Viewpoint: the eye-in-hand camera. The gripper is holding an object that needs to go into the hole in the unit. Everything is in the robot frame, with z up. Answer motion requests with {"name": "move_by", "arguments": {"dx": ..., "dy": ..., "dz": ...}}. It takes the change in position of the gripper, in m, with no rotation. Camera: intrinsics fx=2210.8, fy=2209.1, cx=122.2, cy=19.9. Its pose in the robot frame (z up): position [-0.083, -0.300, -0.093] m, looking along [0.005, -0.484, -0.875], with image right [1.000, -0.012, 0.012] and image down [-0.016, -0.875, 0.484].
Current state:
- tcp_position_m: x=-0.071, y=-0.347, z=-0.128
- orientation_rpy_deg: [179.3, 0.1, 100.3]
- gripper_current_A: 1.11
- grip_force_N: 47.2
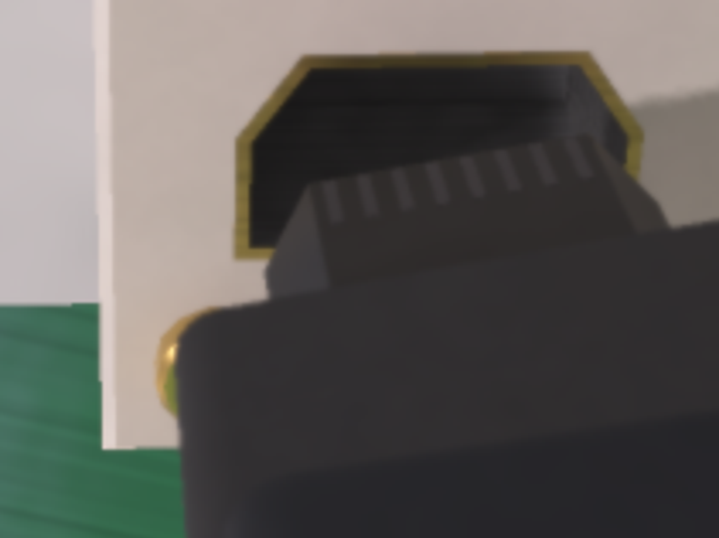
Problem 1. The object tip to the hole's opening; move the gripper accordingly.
{"name": "move_by", "arguments": {"dx": 0.000, "dy": 0.000, "dz": -0.007}}
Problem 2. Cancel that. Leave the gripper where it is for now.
{"name": "move_by", "arguments": {"dx": 0.000, "dy": 0.000, "dz": 0.000}}
